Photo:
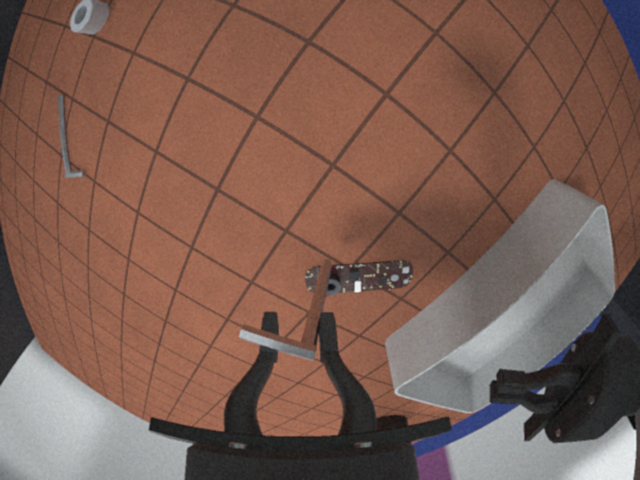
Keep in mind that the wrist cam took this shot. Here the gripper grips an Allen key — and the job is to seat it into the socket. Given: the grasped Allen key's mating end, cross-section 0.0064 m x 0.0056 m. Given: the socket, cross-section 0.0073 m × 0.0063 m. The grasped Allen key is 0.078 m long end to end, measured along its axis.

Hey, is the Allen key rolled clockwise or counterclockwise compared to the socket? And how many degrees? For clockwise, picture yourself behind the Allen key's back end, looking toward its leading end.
Can't tell exactly from this view: probably between 33 deg clockwise and 3 deg counterclockwise. A closer look or another angle would help.
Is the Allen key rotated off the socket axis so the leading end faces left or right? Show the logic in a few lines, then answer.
Leading end at (326,262)
50 mm back along its center line: (315,312)
If it were straight, that would be at (327,321)
The difference has a component of 11.2 px left
At about 2.15 px/mm, that's 11.2 / 2.15 = 5.2 mm
Its back end leans asin(5.2 / 50) = 6° that way, so its leading end points right
Answer: Right
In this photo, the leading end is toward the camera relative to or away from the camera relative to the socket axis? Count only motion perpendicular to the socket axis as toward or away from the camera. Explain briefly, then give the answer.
Leading end at (326,262), socket at (330,287)
Gap along the axis ≈ 14.1 mm
Pushed straight in, it lands at (326,251)
Its miss has a component of 36.4 px toward the camera
Scale that way ≈ 1.15 px/mm
Offset = 36.4 / 1.15 = 31.7 mm
Answer: Toward
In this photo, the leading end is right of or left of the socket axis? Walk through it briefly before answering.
Leading end at (326,262), socket at (330,287)
Gap along the axis ≈ 14.1 mm
Pushed straight in, it lands at (326,251)
Its miss has a component of 3.0 px left
Scale that way ≈ 1.42 px/mm
Offset = 3.0 / 1.42 = 2.1 mm
Answer: Left
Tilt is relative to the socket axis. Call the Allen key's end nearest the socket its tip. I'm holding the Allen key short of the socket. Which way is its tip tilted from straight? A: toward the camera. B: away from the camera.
B
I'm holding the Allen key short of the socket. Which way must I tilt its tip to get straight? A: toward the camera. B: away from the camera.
A
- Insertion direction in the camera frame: [0.02, -0.48, 0.88]
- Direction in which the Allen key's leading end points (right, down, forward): [0.12, -0.38, 0.92]
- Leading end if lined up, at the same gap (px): (330,300)
